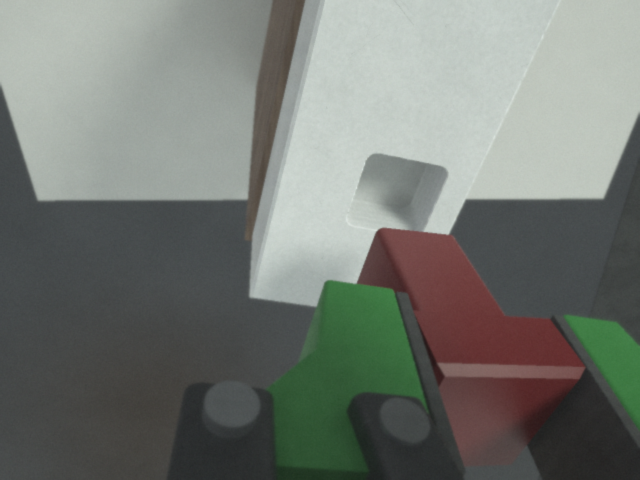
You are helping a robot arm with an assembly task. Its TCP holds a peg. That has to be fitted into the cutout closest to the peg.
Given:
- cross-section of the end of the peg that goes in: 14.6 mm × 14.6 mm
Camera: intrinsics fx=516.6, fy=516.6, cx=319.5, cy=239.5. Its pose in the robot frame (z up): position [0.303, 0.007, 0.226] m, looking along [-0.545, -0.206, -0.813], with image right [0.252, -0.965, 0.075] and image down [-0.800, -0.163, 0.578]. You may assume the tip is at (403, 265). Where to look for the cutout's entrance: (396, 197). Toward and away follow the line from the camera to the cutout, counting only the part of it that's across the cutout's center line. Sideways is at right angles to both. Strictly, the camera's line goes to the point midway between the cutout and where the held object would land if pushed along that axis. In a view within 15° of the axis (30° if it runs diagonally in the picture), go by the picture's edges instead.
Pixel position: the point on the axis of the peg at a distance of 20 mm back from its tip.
(446, 352)
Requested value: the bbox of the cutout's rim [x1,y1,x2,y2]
[344, 151, 450, 237]
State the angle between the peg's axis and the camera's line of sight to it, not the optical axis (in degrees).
44
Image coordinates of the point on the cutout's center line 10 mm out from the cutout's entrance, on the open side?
(407, 226)
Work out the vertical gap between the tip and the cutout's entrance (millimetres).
15.5
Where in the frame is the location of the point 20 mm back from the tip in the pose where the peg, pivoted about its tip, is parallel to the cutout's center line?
(432, 351)
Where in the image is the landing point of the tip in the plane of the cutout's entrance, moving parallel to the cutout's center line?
(387, 217)
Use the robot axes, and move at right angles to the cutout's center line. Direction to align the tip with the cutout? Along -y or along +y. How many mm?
0.2 mm -y
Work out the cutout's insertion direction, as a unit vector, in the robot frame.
[0.00, 0.00, -1.00]
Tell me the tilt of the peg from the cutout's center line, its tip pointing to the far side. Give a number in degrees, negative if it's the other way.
-4
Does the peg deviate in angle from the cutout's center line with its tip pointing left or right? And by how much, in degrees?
5° left
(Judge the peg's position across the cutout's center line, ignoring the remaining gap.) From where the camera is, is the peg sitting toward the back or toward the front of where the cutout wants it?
back
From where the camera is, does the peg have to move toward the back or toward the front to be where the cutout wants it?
front
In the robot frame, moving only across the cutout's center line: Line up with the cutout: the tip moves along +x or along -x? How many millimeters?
4.7 mm +x
